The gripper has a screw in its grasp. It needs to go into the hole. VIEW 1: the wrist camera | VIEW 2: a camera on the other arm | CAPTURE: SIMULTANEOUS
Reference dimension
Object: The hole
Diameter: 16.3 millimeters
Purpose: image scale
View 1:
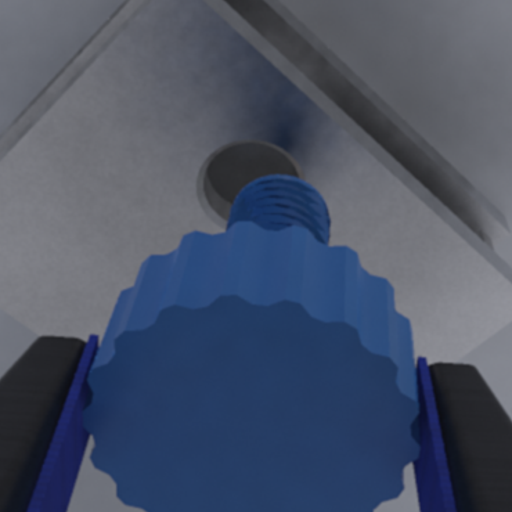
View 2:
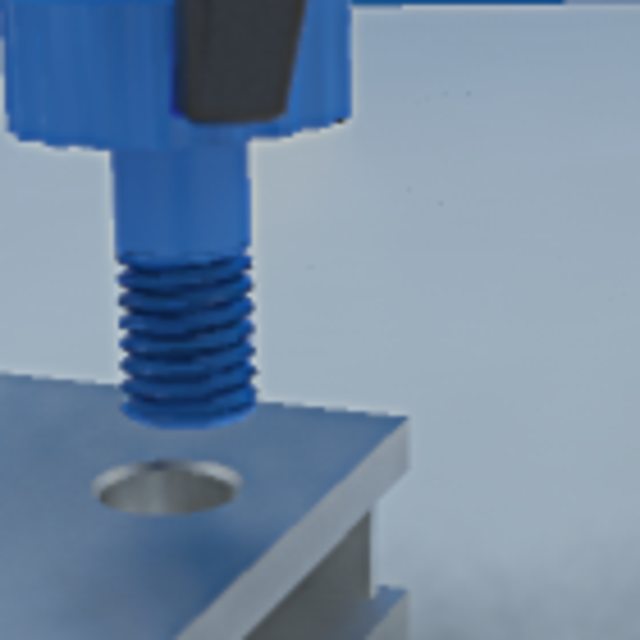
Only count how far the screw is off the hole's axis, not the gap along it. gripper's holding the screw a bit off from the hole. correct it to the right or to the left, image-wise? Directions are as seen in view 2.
to the left

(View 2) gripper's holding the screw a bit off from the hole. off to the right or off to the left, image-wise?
to the right

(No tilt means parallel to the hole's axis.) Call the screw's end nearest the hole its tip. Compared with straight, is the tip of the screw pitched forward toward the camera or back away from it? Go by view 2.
The tip is pitched forward toward the camera.

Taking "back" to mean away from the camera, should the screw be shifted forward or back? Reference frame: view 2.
back
